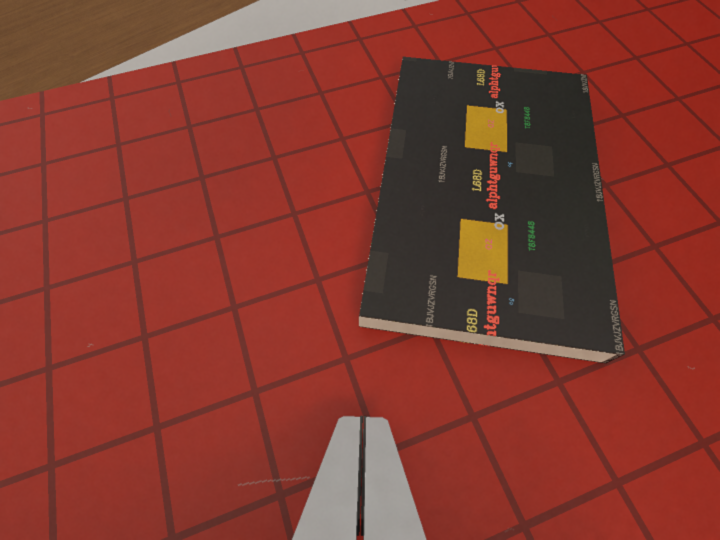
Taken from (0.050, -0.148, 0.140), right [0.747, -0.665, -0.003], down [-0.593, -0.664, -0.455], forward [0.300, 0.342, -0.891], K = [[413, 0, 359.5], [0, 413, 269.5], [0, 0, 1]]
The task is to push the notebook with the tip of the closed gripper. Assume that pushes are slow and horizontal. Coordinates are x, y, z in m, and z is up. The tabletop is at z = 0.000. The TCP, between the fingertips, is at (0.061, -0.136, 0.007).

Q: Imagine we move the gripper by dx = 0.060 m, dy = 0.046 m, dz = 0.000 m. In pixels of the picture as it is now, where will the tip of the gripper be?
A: (399, 218)

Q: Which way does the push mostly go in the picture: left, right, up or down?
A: up

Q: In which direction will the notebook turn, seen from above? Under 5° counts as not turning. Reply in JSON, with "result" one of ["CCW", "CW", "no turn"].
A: {"result": "CW"}
